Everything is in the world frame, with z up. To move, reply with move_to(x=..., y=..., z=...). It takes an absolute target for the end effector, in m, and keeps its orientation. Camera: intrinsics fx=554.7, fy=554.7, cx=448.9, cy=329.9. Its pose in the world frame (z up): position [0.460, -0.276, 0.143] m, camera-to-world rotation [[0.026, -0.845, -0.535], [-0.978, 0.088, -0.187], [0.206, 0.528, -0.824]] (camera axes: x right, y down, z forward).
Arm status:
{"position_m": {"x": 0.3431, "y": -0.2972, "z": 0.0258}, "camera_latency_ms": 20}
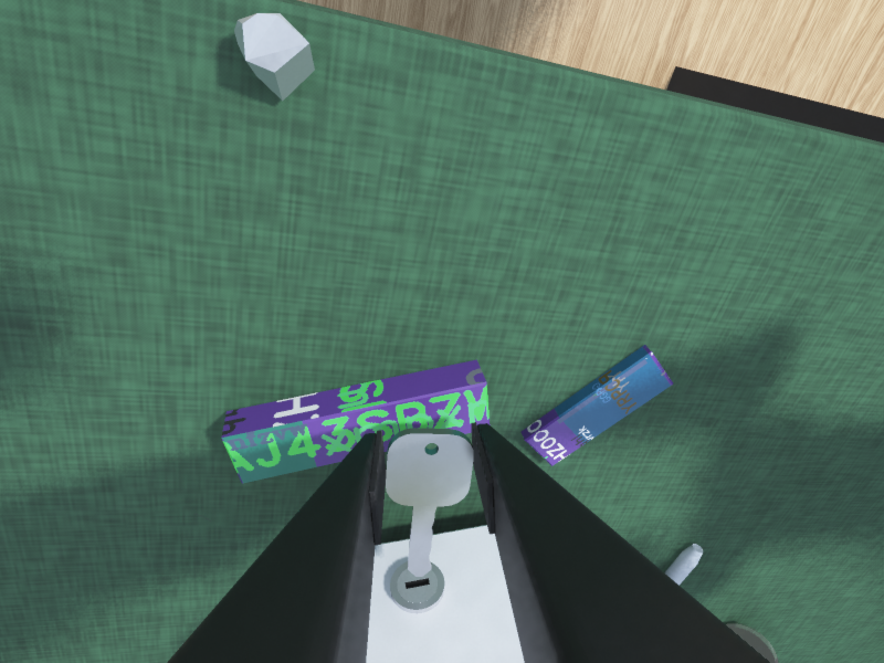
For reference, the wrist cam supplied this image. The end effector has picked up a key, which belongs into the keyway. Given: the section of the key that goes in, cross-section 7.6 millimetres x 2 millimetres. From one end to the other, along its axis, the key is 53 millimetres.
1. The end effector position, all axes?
{"x": 0.3431, "y": -0.2972, "z": 0.0258}

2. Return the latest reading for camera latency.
20 ms

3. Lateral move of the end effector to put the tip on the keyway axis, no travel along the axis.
move_to(x=0.3431, y=-0.2969, z=0.0222)

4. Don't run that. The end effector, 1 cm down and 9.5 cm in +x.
move_to(x=0.4381, y=-0.2972, z=0.0158)
